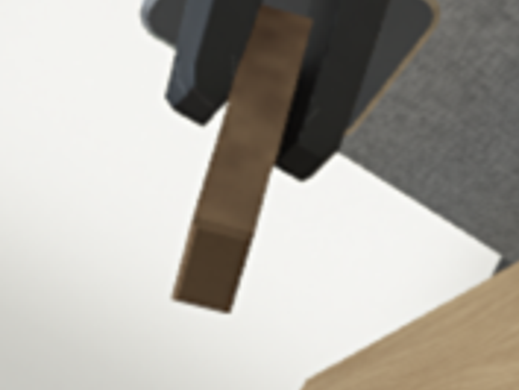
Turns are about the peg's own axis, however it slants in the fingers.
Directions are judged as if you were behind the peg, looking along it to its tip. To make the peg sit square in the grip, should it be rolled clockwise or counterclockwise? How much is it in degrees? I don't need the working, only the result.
Counterclockwise, 20°
